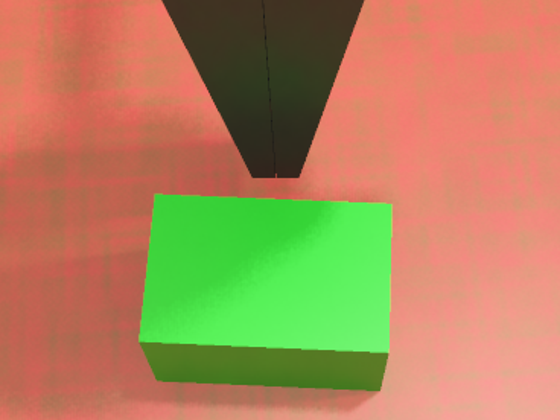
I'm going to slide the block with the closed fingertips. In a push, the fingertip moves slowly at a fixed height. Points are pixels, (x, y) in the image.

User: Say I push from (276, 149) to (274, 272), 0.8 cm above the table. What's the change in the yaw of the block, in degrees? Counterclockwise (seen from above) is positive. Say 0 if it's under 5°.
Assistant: 0
